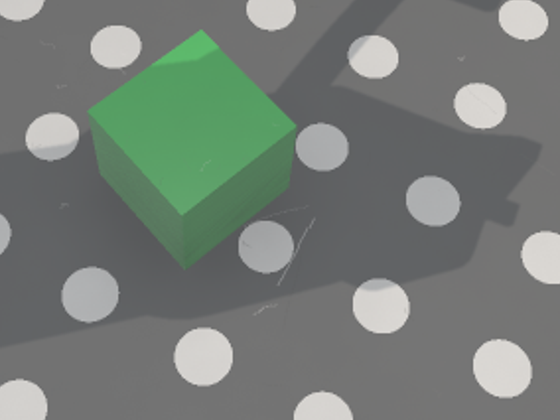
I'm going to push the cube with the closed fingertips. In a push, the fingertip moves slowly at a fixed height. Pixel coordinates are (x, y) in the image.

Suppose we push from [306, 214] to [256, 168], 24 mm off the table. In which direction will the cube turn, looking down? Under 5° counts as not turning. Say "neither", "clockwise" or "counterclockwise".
counterclockwise
